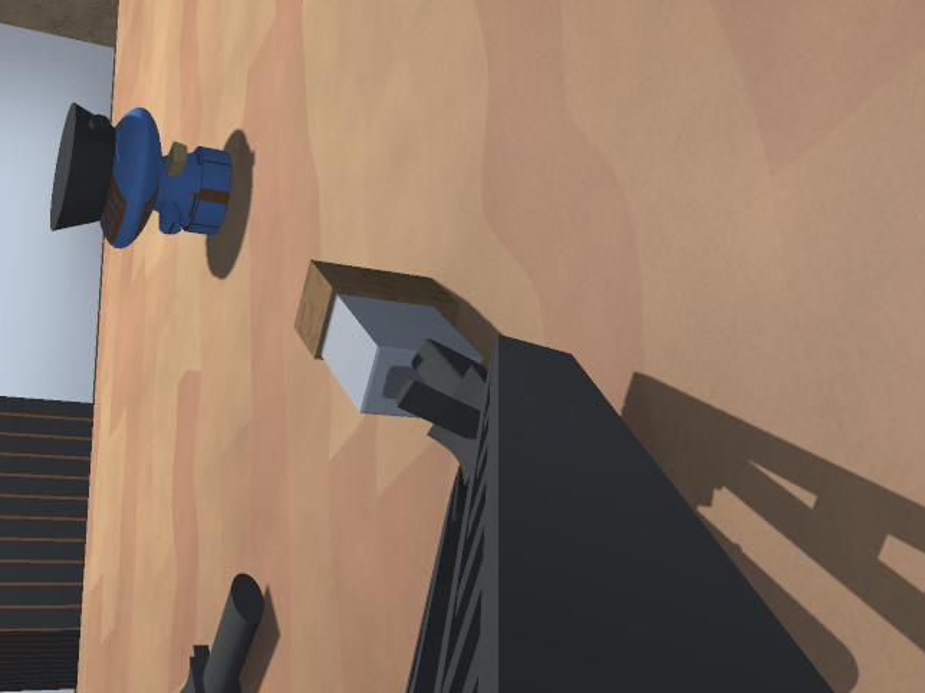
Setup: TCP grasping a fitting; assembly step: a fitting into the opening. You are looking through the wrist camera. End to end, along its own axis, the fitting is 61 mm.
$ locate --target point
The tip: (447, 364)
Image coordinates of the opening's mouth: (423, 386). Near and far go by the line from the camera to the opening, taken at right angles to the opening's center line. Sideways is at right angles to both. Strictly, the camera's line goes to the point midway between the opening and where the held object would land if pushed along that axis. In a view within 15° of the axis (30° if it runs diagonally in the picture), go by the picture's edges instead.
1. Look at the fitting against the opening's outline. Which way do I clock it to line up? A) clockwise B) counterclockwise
B
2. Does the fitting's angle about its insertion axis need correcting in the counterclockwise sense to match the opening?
Yes.
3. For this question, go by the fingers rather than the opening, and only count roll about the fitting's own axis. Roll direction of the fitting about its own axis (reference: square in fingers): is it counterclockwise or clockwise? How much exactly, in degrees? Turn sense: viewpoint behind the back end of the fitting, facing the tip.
clockwise, 18°
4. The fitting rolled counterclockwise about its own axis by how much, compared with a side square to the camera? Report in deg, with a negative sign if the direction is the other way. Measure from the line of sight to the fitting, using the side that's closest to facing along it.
19
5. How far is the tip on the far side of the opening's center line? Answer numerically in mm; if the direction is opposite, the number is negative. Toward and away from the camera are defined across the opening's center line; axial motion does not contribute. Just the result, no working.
-1
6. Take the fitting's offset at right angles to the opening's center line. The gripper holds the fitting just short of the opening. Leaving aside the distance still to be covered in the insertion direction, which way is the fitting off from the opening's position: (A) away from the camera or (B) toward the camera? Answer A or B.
B
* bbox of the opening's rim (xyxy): [382, 366, 463, 405]
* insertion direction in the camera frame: [-0.41, -0.32, 0.86]
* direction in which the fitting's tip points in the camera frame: [-0.41, -0.33, 0.85]
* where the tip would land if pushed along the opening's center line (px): (445, 362)
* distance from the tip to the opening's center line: 5 mm
